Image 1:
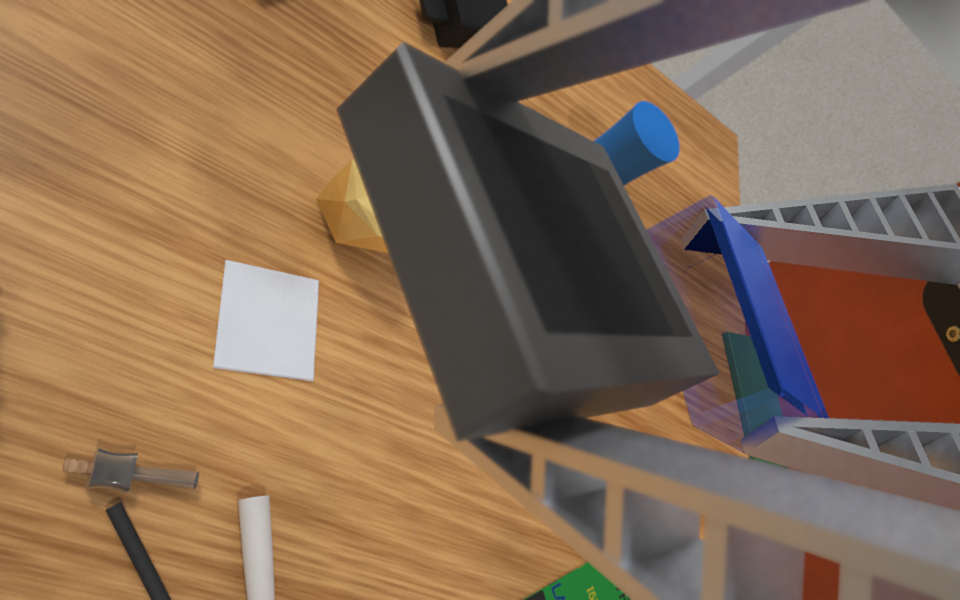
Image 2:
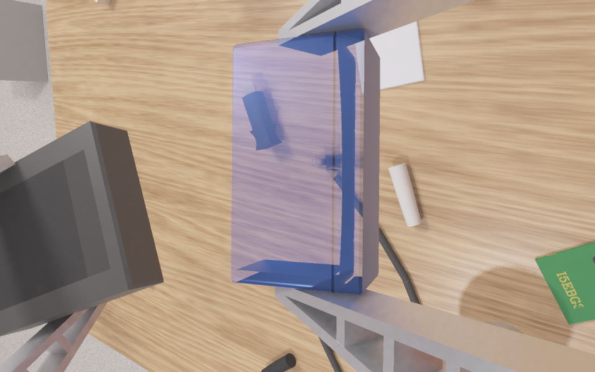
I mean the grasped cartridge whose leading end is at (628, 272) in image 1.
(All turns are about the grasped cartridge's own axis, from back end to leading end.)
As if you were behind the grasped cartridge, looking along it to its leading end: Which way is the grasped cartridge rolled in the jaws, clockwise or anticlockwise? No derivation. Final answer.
anticlockwise
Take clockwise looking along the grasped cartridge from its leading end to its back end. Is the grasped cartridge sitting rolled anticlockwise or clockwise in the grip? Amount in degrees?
clockwise, 31°
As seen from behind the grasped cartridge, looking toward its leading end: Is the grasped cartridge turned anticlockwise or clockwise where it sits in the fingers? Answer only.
anticlockwise
